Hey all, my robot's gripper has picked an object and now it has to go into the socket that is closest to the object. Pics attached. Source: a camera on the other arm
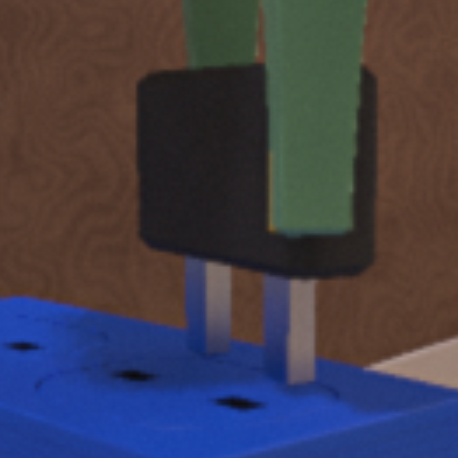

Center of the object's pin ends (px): [246, 366]
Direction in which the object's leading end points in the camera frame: [0.00, 0.95, 0.31]
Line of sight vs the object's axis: 78 deg
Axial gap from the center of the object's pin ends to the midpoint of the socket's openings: 1.5 mm
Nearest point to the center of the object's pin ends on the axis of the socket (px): [183, 377]
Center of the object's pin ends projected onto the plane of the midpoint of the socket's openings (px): [246, 376]
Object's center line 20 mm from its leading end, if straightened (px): [246, 225]
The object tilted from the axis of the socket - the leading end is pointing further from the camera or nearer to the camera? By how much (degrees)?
0 deg
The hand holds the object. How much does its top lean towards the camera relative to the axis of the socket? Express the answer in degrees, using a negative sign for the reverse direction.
0
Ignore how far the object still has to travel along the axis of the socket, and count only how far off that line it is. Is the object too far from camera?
Yes
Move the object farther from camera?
No
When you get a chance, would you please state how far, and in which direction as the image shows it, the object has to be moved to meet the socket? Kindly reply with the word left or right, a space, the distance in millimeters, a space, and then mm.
left 8.6 mm
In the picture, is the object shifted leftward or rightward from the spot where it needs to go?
It's shifted rightward.
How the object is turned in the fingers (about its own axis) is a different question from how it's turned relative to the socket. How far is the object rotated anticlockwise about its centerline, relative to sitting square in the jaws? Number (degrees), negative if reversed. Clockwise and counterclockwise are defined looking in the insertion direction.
19
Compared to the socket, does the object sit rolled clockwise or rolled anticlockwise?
Clockwise
